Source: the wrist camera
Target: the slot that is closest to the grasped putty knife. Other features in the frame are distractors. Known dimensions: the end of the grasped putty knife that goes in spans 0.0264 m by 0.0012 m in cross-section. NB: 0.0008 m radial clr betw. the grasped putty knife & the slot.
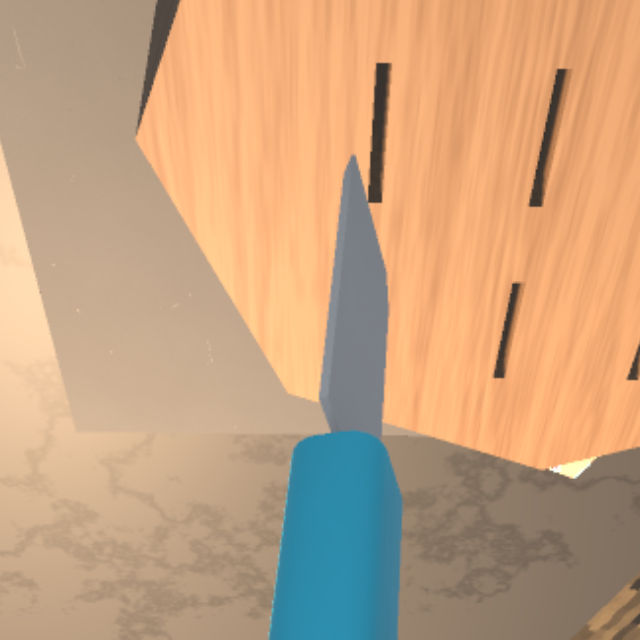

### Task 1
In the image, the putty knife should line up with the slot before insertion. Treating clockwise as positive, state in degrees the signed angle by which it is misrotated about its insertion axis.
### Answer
-16.4°
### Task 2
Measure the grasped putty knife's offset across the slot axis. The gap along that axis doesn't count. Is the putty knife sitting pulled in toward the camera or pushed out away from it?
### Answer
Pulled in toward the camera, 1.9 mm.
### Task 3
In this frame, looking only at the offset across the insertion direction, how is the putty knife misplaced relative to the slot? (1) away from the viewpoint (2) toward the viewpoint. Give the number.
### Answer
2
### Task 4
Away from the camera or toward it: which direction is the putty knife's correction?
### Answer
Away from the camera.
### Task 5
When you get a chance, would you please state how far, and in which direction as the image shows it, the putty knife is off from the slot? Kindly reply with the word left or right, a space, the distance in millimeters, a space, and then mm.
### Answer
left 2.3 mm
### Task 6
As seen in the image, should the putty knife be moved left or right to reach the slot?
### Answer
Right
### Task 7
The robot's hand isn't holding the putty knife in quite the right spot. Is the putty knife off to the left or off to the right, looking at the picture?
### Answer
It's off to the left.
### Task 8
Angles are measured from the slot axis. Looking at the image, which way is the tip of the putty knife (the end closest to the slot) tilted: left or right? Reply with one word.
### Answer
right
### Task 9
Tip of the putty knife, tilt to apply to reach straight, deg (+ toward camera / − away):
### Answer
3.6°
